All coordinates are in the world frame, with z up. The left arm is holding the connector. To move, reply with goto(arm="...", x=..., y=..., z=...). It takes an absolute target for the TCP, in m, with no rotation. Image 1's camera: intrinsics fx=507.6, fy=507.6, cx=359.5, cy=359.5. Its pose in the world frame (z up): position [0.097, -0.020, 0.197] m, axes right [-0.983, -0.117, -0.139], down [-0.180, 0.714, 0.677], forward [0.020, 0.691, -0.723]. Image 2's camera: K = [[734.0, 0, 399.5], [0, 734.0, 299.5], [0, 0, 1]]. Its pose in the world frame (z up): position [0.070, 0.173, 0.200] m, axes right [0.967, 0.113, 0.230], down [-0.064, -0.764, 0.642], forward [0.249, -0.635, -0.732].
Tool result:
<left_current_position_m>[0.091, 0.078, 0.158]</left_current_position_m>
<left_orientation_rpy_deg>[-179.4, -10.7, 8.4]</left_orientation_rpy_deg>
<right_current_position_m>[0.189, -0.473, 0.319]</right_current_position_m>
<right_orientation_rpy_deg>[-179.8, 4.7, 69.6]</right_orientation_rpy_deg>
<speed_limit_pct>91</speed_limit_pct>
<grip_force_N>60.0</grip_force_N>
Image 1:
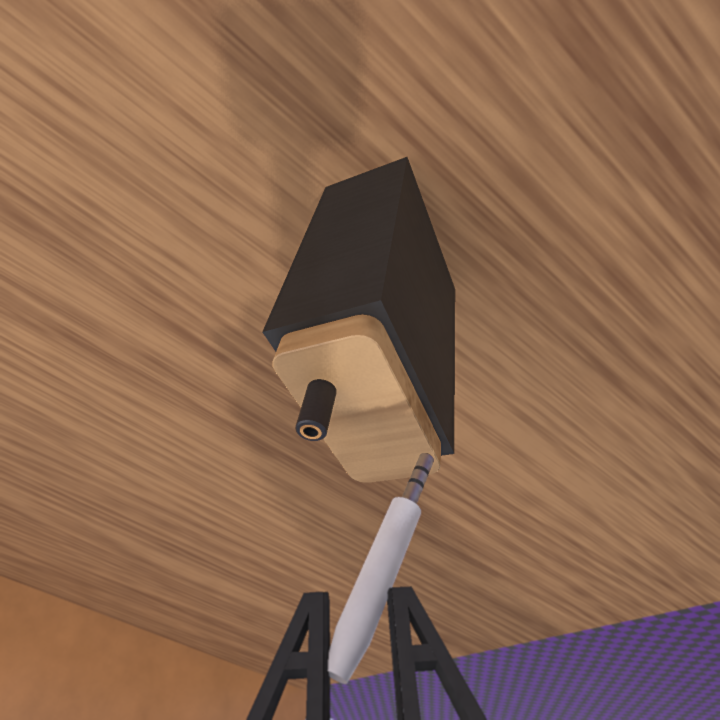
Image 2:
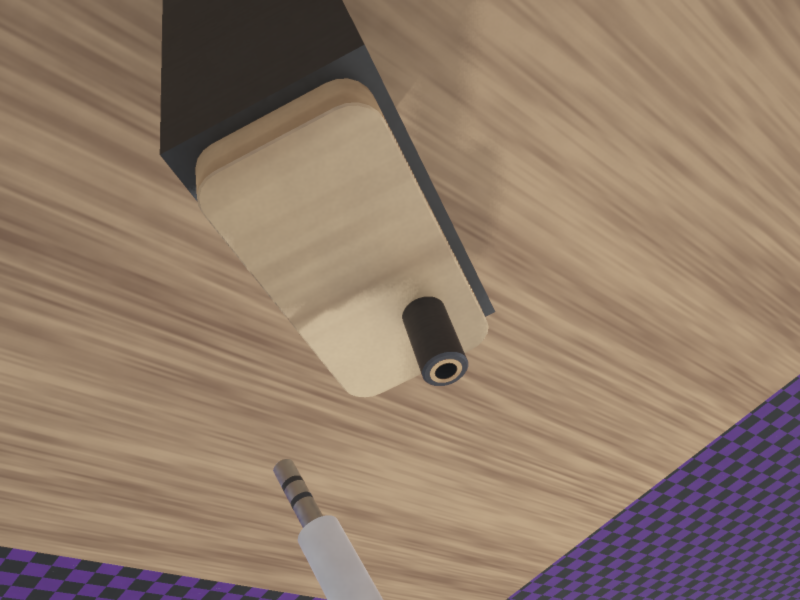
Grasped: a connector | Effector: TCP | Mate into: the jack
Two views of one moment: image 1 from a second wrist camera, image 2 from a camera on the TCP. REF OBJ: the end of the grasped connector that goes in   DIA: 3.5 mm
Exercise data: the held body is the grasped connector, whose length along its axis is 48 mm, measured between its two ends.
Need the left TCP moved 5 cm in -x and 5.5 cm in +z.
goto(arm="left", x=0.041, y=0.078, z=0.213)
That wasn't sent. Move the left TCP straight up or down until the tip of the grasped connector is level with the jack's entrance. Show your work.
Now at [0.091, 0.078, 0.158]
Move by [0.000, 0.000, -0.008]
x: 0.091 + 0.000 = 0.091
y: 0.078 + 0.000 = 0.078
z: 0.158 - 0.008 = 0.150
Answer: goto(arm="left", x=0.091, y=0.078, z=0.150)
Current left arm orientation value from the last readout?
[-179.4, -10.7, 8.4]
